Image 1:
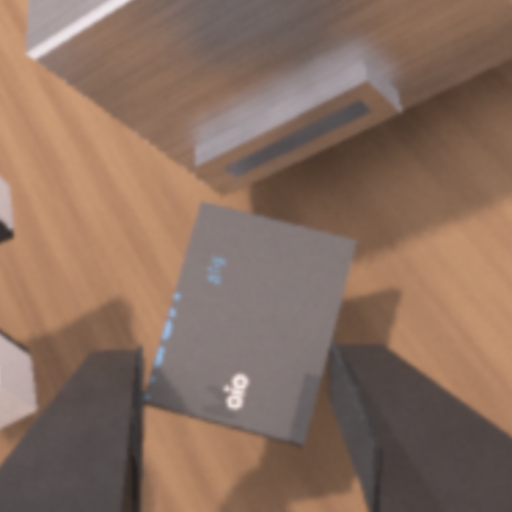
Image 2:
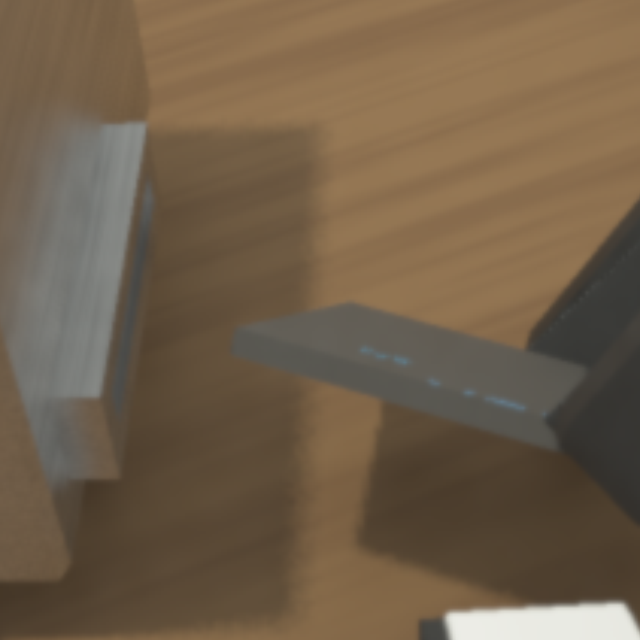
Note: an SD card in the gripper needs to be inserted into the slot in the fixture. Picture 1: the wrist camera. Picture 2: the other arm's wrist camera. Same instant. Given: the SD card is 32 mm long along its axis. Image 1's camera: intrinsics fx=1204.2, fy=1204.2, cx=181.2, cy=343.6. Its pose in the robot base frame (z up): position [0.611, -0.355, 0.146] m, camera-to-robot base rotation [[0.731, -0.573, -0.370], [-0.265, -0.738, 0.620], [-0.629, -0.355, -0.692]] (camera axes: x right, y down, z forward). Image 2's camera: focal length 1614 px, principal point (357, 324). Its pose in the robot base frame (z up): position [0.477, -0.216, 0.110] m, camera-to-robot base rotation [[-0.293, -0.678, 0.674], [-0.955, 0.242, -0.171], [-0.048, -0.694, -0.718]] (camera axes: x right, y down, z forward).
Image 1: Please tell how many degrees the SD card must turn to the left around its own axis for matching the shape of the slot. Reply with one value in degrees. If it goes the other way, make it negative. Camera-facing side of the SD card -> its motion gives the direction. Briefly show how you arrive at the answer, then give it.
Across its leading end, its midline runs from (201, 203) to (356, 242)
Matched to the slot, that would run from (218, 224) to (344, 220)
So it's rolled about 39° to the right
=> 39
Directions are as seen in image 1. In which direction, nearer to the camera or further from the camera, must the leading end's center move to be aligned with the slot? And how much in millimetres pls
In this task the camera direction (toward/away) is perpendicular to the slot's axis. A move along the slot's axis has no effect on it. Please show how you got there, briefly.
Image 1: leading end at (278, 222), slot at (295, 140)
Image 2: leading end at (293, 325), slot at (134, 290)
Let g be the gap along the axis, d the offset away from image 1's camera, and s the offset to the right in image 1
s ≈ -3.5 mm
In image 1 it looks 11.8 mm out along the axis: 0.79 g + 0.61 d + 0.01 s = 11.8
In image 2 it looks 3.0 mm across the axis (down is positive): 0.98 d - 0.22 s = 3.0
Solving: g = 13.2 mm, d = 2.3 mm
=> 2.3 mm nearer
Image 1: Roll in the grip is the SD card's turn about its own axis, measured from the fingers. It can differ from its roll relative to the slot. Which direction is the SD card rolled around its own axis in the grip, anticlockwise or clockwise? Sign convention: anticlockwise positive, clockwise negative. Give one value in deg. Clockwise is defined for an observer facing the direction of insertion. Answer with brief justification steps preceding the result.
Across its leading end, its midline runs from (201, 203) to (356, 242)
Square in the fingers, that would run from (201, 201) to (356, 243)
So it's rolled about 2° anticlockwise
=> 2
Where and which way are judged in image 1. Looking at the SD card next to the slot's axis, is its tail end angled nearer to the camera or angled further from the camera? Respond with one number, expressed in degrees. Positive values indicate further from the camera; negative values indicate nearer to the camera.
12
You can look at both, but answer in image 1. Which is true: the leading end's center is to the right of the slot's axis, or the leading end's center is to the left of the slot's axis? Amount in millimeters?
3.5 mm left
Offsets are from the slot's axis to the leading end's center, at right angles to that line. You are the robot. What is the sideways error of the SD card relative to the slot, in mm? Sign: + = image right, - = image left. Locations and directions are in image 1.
-3.5 mm
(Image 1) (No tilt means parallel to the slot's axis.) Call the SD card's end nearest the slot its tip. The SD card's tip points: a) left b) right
b
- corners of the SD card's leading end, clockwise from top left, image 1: (201, 200), (357, 239), (355, 244), (201, 205)
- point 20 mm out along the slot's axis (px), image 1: (304, 250)
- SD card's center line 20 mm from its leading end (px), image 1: (243, 347)
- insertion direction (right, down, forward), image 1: [-0.03, -0.88, 0.47]
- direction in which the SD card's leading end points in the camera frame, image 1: [0.27, -0.93, 0.23]
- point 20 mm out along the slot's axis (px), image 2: (379, 285)
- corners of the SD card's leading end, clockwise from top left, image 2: (234, 326), (348, 300), (343, 324), (228, 354)
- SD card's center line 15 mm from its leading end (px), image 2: (470, 375)
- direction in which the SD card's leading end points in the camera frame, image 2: [-0.92, -0.26, 0.31]
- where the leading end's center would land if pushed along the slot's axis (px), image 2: (128, 328)
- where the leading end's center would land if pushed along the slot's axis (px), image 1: (272, 151)
